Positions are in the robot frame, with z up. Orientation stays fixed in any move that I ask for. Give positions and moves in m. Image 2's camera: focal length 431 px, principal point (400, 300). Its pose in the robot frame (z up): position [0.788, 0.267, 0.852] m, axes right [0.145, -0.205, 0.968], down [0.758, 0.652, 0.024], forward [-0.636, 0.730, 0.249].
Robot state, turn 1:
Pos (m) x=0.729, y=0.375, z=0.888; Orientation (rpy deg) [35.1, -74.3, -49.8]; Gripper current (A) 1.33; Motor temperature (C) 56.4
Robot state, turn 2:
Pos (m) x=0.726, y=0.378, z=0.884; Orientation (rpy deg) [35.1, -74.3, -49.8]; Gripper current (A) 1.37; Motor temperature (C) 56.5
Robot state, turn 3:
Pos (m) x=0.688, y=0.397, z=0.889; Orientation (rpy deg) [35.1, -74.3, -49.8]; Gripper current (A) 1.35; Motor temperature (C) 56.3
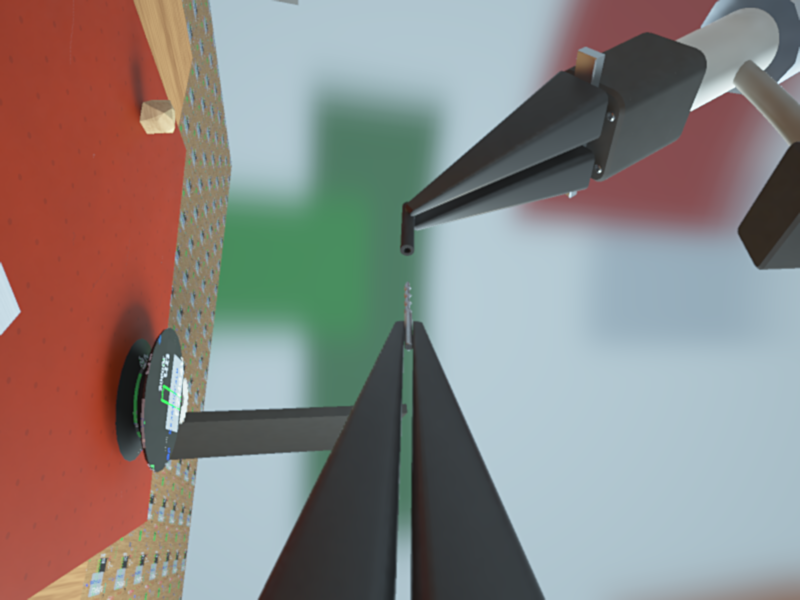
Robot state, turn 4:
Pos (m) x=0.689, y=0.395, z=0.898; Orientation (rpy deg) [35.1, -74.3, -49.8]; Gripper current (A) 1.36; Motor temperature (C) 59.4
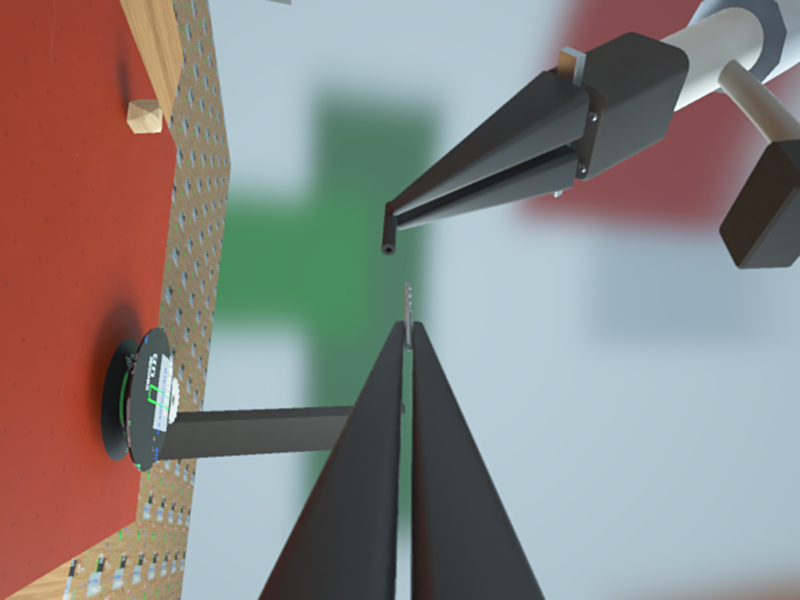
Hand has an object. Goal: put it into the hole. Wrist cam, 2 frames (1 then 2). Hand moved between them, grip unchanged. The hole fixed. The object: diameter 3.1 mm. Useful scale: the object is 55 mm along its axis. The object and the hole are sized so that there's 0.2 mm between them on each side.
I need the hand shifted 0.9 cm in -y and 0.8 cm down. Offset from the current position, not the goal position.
x=0.000, y=-0.009, z=-0.008
